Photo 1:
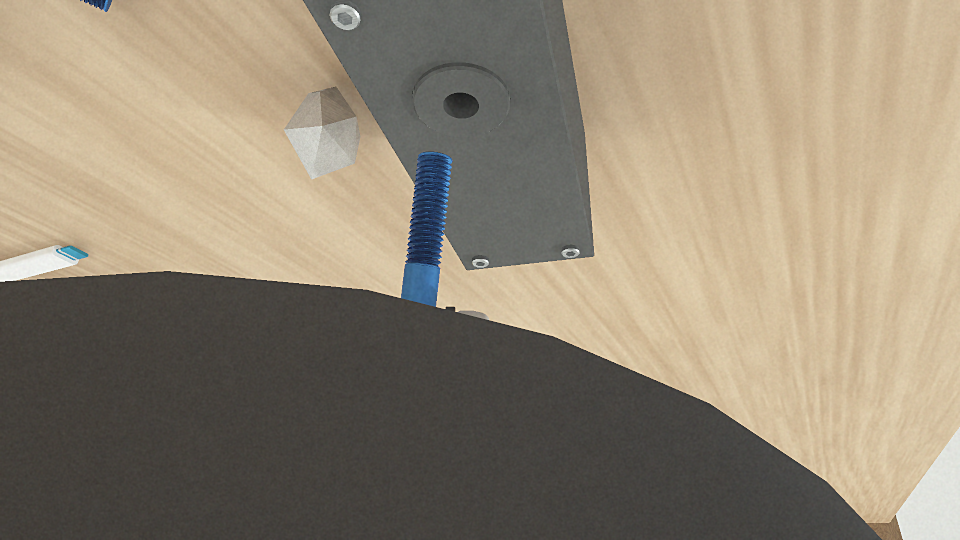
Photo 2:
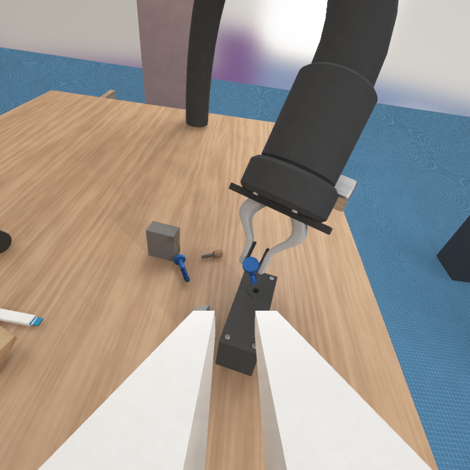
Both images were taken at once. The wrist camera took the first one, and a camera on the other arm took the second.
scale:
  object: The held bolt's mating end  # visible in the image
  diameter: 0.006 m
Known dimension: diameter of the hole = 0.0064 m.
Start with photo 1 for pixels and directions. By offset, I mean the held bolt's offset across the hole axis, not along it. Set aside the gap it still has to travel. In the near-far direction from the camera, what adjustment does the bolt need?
Move it nearer the camera.
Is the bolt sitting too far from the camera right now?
Yes
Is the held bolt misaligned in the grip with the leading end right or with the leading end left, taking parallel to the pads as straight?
right
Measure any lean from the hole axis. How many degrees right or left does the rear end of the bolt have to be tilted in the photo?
3° right.
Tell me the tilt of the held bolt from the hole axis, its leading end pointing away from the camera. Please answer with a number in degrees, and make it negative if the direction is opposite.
-20
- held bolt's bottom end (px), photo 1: x=435, y=157
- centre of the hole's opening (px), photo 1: x=461, y=105
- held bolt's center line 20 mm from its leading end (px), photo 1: x=421, y=274
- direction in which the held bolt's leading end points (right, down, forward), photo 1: [0.10, -0.98, 0.15]
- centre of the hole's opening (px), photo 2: x=255, y=290
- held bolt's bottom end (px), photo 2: x=253, y=281
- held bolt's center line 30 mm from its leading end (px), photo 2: x=251, y=267
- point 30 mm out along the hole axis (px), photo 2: x=261, y=269
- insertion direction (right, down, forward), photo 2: [-0.12, 0.74, 0.66]
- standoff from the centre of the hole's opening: 11.0 mm
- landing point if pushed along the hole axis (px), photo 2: x=252, y=289
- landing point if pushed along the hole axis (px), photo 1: x=439, y=108
